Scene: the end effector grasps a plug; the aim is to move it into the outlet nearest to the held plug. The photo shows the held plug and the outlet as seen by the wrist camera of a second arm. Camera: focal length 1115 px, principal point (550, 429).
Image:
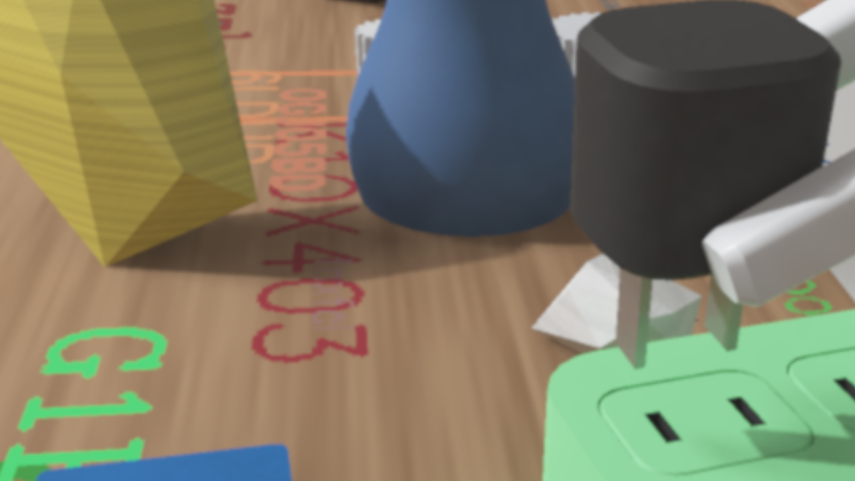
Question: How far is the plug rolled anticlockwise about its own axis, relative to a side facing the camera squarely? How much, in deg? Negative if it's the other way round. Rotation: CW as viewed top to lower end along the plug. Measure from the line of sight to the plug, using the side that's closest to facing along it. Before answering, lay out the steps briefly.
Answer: Across its lower end, its midline runs from (624, 358) to (725, 339)
Square to the camera, that would run from (620, 343) to (731, 353)
So it's rolled about 28° anticlockwise
=> +28
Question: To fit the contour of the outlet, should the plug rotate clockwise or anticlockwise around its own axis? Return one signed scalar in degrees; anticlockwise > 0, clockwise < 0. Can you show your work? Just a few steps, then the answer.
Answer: Across its lower end, its midline runs from (624, 358) to (725, 339)
Matched to the outlet, that would run from (624, 358) to (724, 338)
So it's rolled about 1° clockwise
=> +1
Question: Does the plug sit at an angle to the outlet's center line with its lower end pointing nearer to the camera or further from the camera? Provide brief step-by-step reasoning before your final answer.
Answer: If it were straight, the plug would be seen about 60° from end-on
It's seen about 57° from end-on
Its top leans 60 - 57 = 3° nearer to the camera, so its lower end points further from the camera
=> further
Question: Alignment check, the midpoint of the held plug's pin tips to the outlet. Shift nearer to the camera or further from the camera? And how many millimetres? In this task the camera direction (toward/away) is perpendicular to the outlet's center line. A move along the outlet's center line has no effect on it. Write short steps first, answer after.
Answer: Lower end at (675, 348), outlet at (705, 418)
Gap along the axis ≈ 11.8 mm
Pushed straight in, it lands at (666, 424)
Its miss has a component of 10.6 px nearer to the camera
Scale that way ≈ 4.14 px/mm
Offset = 10.6 / 4.14 = 2.6 mm
=> further, 2.6 mm
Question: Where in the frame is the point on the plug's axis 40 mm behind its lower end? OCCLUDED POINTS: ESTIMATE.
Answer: (708, 32)
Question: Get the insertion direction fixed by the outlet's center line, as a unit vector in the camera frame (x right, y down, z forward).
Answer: [-0.04, 0.82, 0.57]
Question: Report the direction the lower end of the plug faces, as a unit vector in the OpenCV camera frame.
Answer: [-0.02, 0.79, 0.61]
